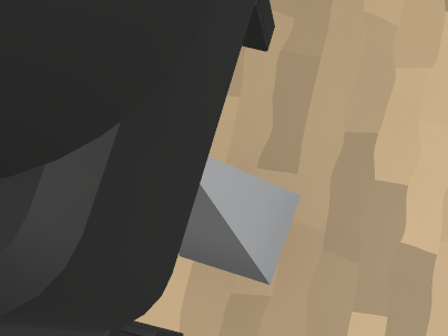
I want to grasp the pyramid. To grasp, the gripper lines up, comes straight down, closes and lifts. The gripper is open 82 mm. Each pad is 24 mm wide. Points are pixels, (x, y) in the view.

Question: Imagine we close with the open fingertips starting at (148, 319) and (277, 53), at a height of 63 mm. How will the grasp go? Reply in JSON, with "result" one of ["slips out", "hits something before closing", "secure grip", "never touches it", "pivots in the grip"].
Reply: {"result": "secure grip"}
